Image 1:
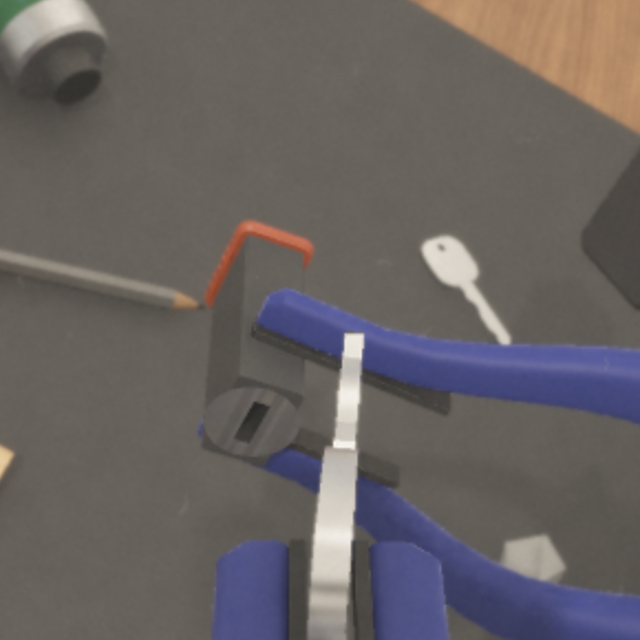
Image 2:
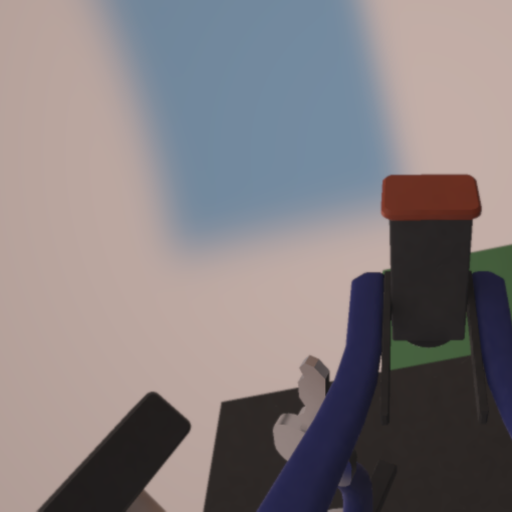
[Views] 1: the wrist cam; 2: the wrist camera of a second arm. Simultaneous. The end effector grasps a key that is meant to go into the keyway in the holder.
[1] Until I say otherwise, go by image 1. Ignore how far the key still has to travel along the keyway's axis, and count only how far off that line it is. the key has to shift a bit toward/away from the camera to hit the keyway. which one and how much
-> away, 22.7 mm
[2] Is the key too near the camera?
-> Yes
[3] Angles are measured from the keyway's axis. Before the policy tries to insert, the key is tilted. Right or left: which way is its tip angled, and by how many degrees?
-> Right, 5 degrees
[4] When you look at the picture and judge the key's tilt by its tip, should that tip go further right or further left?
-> The tip should go further left.
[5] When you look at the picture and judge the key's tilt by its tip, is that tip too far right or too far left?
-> The tip is too far right.
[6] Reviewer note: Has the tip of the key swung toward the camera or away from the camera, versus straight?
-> The tip has swung 8° away from the camera.
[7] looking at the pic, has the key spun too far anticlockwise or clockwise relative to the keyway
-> anticlockwise
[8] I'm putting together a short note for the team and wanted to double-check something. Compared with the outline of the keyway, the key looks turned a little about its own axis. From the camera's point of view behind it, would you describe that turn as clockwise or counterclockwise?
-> Counterclockwise
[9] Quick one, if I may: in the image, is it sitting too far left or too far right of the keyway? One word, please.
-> right
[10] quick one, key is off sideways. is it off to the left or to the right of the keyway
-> to the right
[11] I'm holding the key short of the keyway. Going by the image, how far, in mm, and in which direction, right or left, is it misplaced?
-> 14.1 mm, right
